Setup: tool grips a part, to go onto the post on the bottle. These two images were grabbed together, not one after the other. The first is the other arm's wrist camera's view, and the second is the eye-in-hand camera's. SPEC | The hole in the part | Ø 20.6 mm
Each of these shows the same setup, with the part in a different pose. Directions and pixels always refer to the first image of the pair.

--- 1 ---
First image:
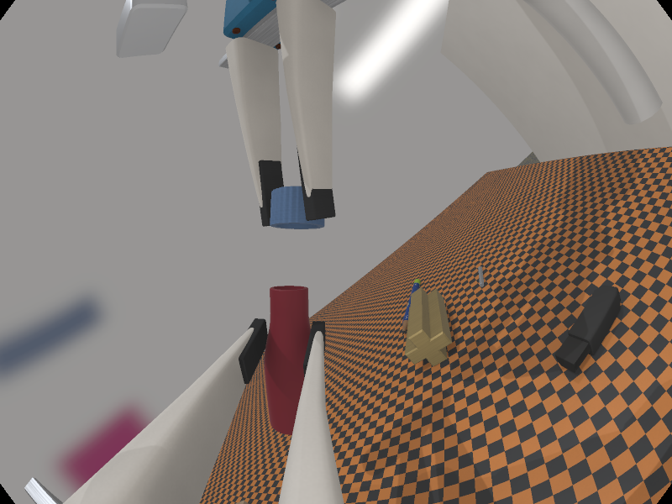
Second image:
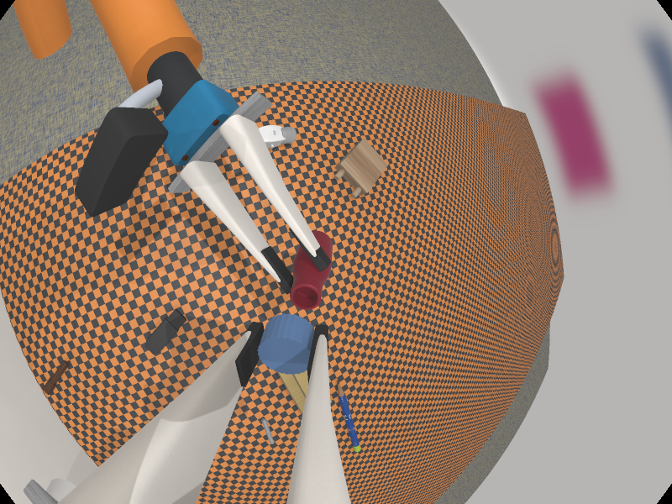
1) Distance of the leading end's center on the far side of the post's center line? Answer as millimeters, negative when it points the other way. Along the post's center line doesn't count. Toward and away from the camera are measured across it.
-2.1

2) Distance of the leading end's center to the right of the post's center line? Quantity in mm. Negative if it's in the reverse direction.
3.9
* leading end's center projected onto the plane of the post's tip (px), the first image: (296, 288)
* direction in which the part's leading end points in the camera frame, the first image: [-0.01, 1.00, -0.02]

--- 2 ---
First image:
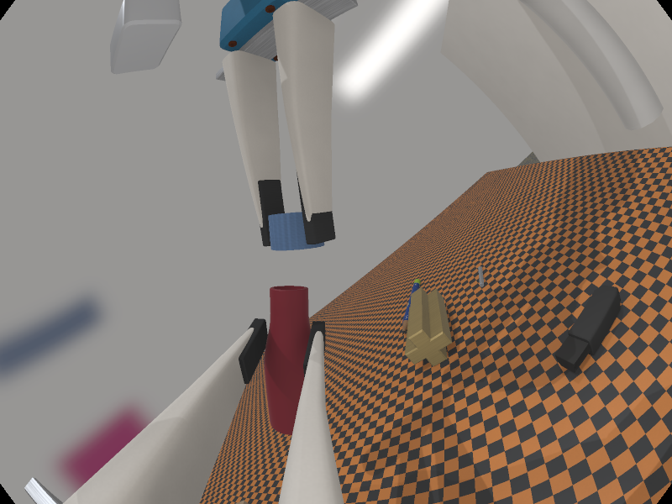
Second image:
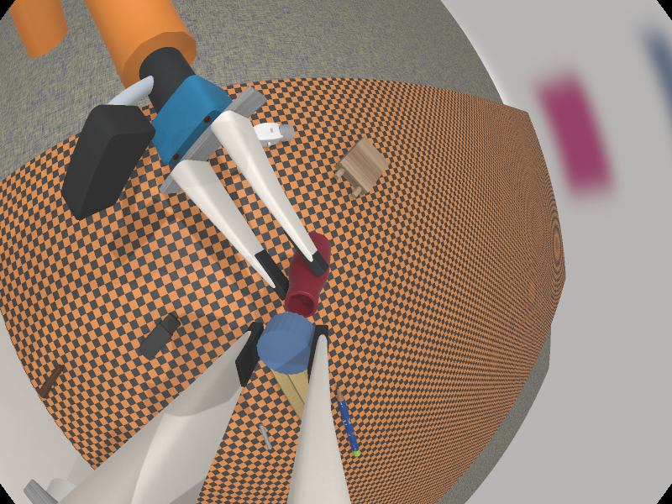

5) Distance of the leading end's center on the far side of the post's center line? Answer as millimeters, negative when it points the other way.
0.4

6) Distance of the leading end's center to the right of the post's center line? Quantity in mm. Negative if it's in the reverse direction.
4.3
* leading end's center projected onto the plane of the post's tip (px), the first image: (297, 287)
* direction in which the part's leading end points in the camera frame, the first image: [0.07, 0.99, 0.12]

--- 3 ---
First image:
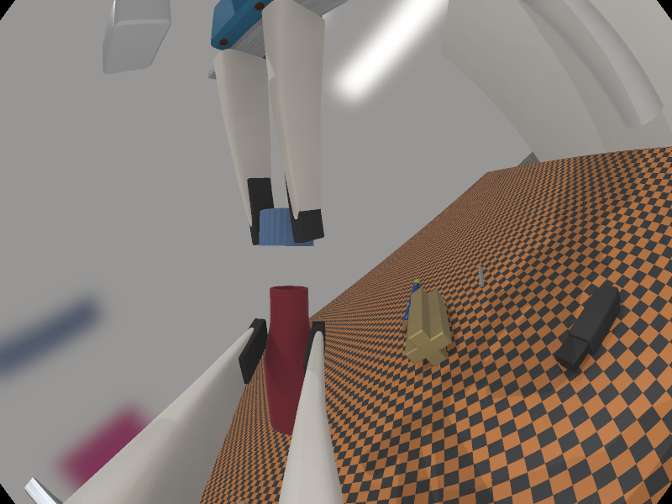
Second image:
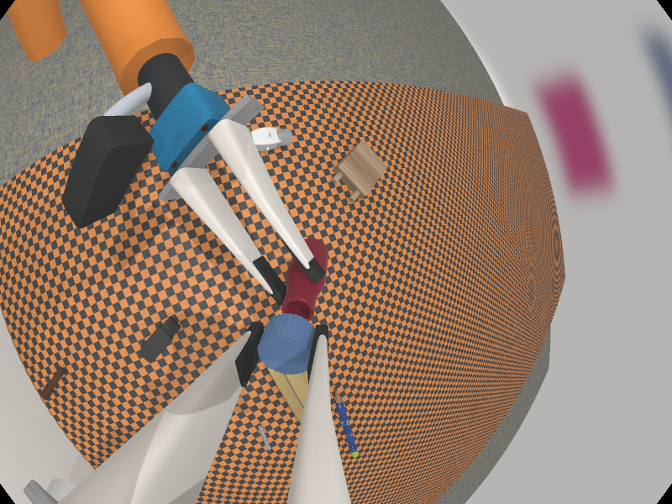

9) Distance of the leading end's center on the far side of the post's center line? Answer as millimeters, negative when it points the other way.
-1.3

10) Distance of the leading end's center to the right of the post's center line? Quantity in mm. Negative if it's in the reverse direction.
-1.3
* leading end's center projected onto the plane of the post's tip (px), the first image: (286, 288)
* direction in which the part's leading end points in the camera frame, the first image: [-0.01, 1.00, 0.02]

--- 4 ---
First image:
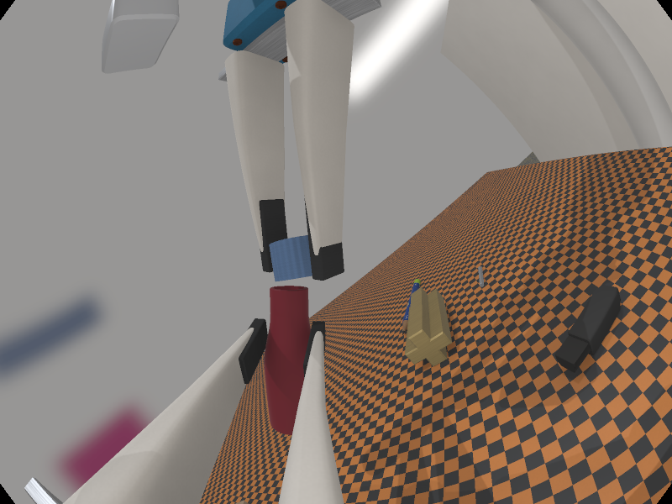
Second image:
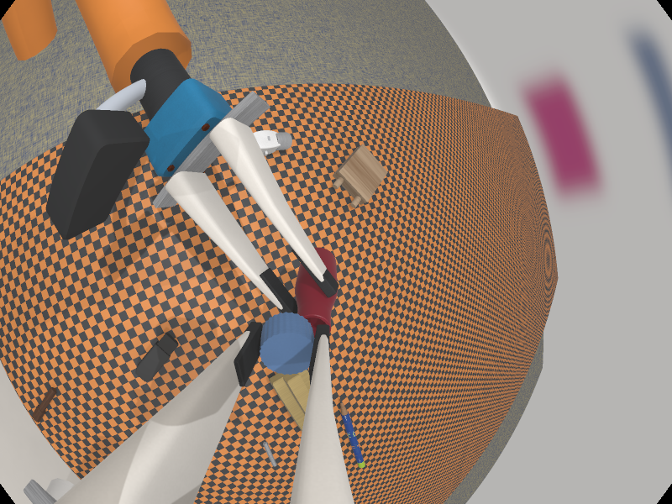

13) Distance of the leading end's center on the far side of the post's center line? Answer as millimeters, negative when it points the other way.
-10.7

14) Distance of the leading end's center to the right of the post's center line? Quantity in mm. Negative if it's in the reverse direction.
7.1
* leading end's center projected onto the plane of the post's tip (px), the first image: (304, 290)
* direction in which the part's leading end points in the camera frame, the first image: [0.17, 0.98, -0.06]

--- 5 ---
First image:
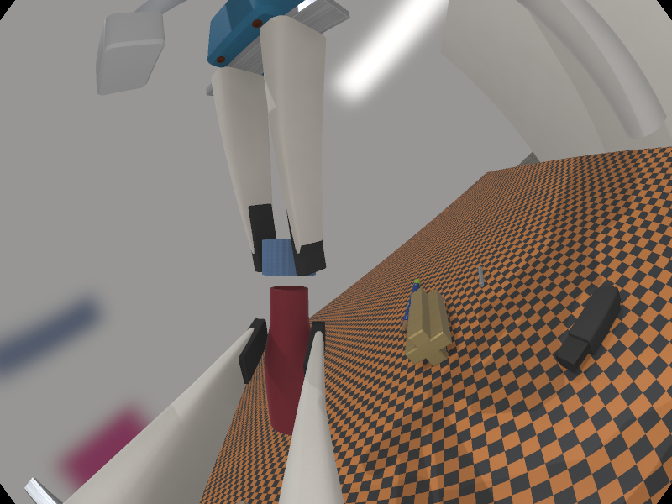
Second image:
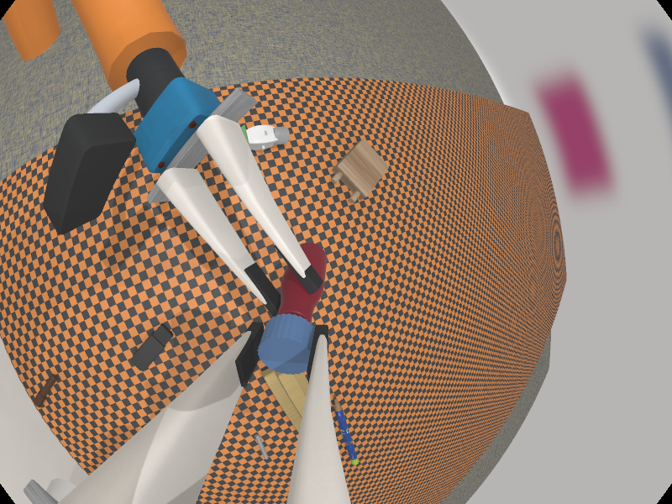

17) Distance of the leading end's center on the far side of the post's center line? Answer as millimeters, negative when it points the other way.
0.0

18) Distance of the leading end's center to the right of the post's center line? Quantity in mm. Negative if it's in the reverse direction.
0.0
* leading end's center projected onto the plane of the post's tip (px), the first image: (289, 287)
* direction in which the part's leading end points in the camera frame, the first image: [0.00, 1.00, -0.02]

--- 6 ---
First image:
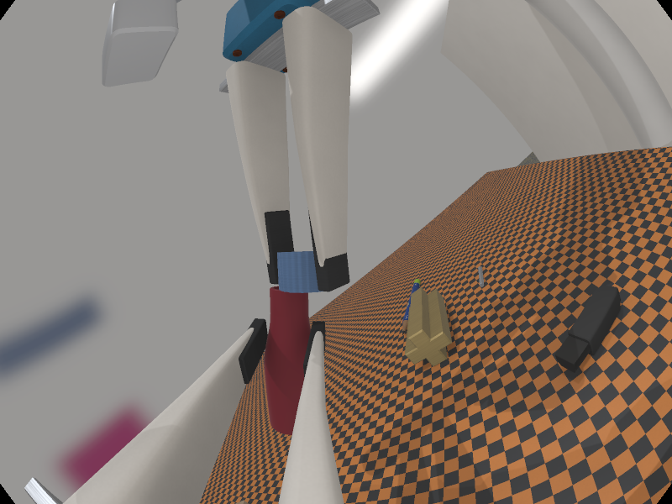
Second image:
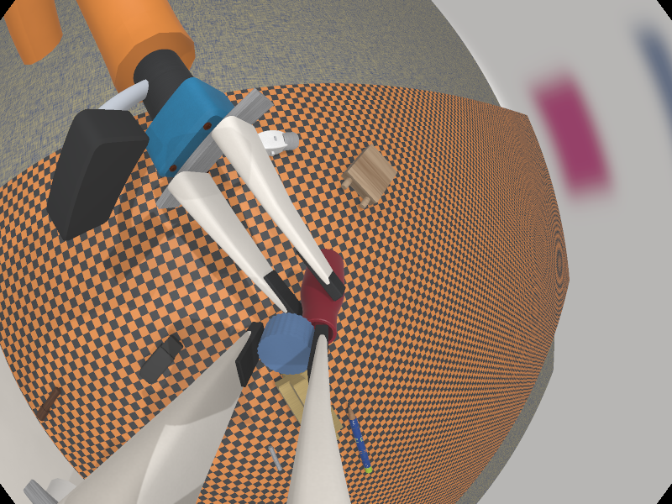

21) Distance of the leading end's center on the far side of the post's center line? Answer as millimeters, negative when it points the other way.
-10.6

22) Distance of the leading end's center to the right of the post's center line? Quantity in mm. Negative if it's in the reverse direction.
9.0
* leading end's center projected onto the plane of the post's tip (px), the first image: (308, 290)
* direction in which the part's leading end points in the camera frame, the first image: [0.03, 1.00, 0.01]
